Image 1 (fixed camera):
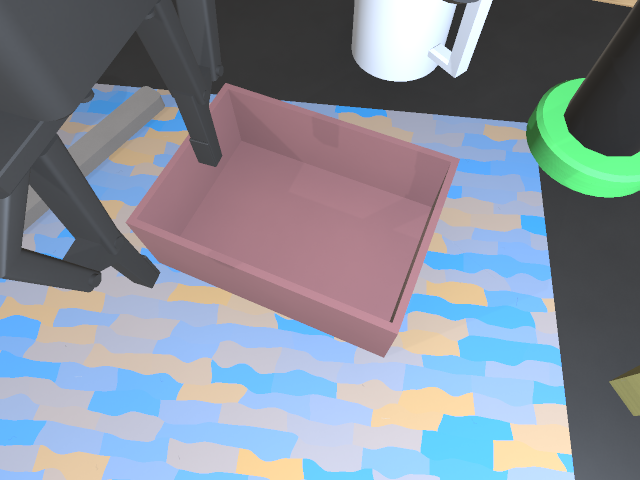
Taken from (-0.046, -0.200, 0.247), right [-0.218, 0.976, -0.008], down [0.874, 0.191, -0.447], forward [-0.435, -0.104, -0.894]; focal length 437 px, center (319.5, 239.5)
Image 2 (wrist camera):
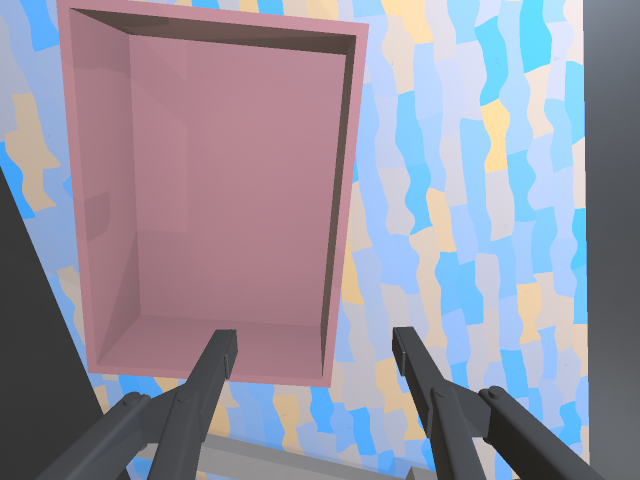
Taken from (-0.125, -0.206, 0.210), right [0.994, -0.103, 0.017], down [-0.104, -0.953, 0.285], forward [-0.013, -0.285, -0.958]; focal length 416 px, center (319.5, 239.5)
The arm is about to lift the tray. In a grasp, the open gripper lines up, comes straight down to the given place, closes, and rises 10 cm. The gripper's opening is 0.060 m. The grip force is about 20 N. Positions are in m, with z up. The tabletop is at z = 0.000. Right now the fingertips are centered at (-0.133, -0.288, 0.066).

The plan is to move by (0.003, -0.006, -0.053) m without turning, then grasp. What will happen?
It's held firmly, and lifts cleanly.

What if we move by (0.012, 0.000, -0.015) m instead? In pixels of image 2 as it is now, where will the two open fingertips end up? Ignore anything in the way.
(271, 319) and (413, 317)

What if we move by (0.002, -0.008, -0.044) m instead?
(258, 309) and (380, 307)

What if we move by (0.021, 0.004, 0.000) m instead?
(290, 325) and (446, 322)

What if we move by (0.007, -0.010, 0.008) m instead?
(256, 372) and (415, 370)
